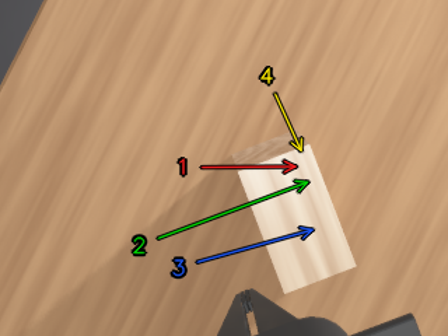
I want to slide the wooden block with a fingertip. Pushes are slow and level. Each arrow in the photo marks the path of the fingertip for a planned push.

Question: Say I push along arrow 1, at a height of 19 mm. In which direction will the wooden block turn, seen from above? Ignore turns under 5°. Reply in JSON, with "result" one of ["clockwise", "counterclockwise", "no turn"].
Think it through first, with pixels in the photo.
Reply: The push goes from [201, 167] to [295, 166].
In the photo, it goes mostly right.
The center of mass is at [290, 207].
The push's line passes above the center of mass.
Pushing right, above the center of mass, turns it clockwise.
Answer: {"result": "clockwise"}
